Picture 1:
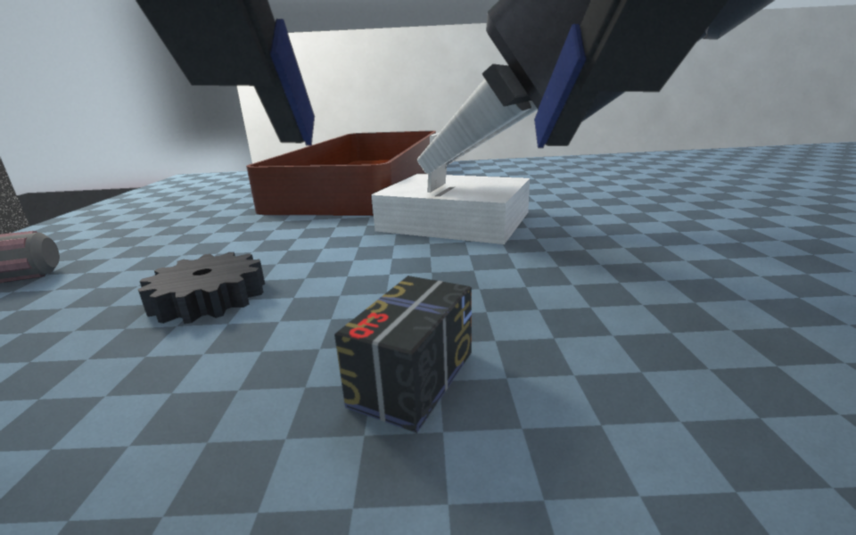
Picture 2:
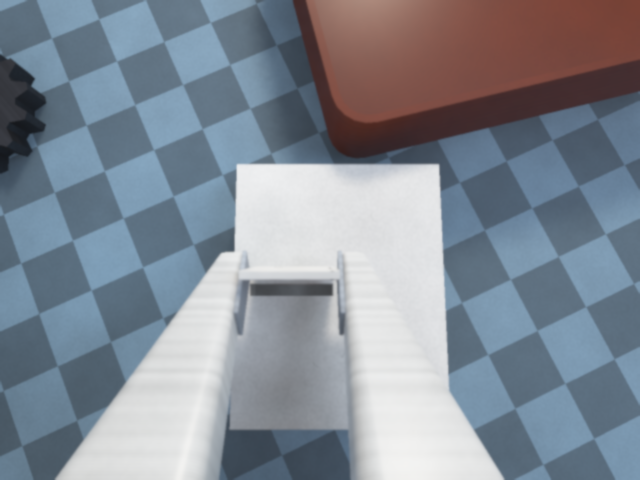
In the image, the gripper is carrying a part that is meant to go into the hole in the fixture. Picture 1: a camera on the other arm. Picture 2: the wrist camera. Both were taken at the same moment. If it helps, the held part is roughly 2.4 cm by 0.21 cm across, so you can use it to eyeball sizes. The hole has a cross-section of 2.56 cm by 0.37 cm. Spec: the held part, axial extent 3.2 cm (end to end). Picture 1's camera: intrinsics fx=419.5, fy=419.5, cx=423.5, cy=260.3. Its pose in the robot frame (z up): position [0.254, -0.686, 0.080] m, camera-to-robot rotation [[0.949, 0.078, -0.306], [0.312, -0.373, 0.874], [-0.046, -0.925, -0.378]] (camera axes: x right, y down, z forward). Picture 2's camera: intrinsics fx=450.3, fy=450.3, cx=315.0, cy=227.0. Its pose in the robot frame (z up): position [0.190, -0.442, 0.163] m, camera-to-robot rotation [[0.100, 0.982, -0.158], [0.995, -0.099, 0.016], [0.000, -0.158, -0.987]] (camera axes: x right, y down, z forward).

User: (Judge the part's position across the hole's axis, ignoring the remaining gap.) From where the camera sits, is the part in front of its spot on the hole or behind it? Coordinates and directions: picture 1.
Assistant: behind
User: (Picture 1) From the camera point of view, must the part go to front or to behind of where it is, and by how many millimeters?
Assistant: To front, 3.4 mm
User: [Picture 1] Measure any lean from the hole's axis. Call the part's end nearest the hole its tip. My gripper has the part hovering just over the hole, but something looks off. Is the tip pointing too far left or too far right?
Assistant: Too far left.
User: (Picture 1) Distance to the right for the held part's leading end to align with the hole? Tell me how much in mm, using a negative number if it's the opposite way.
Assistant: 5.0
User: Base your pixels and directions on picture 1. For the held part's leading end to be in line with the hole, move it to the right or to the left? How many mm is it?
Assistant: right, 5.0 mm
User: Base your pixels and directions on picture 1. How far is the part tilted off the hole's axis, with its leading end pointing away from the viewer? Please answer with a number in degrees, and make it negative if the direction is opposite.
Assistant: 2
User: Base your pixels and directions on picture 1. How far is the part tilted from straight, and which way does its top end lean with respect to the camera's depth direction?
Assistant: 2 degrees, top end toward the camera
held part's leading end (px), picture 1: (436, 188)
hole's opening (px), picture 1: (445, 191)
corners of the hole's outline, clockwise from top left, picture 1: (433, 196), (449, 186), (455, 186), (440, 196)
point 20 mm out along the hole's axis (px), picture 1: (444, 157)
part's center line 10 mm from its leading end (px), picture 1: (437, 171)
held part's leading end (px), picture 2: (295, 270)
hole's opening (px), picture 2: (291, 289)
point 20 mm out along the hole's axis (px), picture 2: (287, 287)
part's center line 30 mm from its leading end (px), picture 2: (289, 274)
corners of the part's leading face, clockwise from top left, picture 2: (256, 266), (334, 266), (334, 273), (256, 273)
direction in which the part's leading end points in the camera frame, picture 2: [0.00, 0.06, 1.00]
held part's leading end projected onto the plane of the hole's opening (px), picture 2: (295, 270)
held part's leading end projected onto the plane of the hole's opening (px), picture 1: (436, 190)
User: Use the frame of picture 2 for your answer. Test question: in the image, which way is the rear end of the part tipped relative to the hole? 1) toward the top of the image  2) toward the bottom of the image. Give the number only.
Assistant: 2
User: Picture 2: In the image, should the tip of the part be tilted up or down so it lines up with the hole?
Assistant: down
